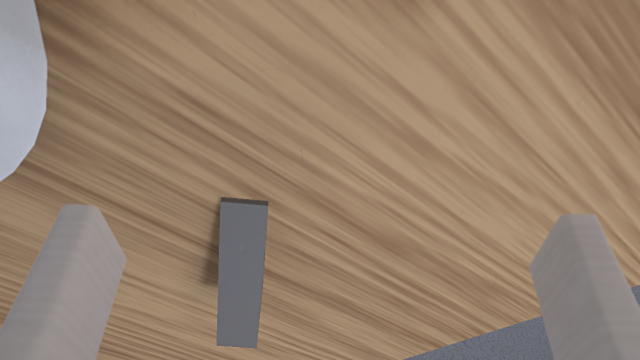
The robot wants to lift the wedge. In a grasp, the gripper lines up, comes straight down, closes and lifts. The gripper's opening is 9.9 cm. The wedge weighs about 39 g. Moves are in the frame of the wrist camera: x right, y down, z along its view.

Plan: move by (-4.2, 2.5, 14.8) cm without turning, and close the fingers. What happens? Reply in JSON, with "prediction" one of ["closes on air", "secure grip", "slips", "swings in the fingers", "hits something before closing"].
{"prediction": "secure grip"}

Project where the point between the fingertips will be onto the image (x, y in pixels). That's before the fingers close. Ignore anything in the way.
(241, 254)

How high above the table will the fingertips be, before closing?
1.2 cm

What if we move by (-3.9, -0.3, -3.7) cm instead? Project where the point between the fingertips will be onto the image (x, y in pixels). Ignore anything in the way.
(85, 248)

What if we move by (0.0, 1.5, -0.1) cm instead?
(326, 304)
